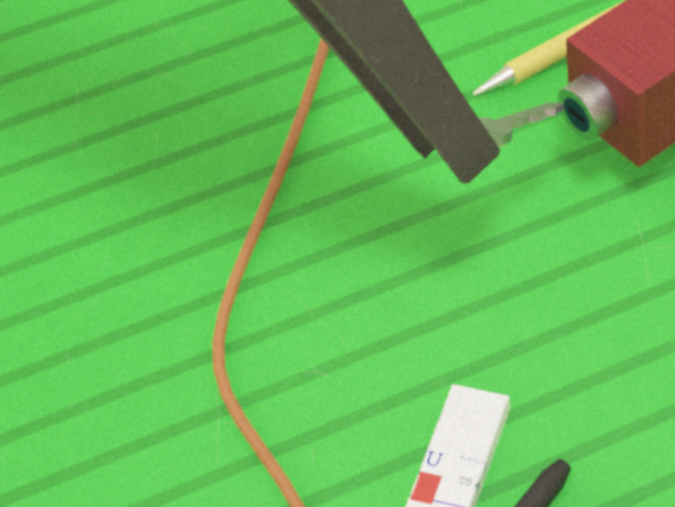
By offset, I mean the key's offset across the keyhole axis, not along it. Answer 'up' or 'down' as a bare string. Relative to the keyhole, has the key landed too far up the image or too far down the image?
up

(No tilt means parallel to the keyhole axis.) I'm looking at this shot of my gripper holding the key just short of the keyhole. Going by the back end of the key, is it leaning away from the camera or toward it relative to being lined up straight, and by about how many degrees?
Toward the camera, 12°

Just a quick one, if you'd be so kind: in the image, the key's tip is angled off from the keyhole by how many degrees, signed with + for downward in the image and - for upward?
+12°

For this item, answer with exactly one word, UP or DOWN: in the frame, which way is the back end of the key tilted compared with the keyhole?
UP

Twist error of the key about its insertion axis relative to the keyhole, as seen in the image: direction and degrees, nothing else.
counterclockwise 22°

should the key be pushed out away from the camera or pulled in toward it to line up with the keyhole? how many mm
pushed out away from the camera, 7.4 mm
